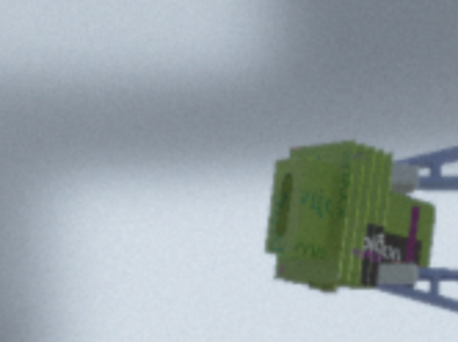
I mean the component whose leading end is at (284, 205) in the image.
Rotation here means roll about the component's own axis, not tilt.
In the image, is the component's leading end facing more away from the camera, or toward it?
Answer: toward
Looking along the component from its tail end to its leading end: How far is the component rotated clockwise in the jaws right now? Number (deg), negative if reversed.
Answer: -9
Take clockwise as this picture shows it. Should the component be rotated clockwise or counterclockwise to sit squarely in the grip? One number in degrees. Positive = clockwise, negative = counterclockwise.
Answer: -9
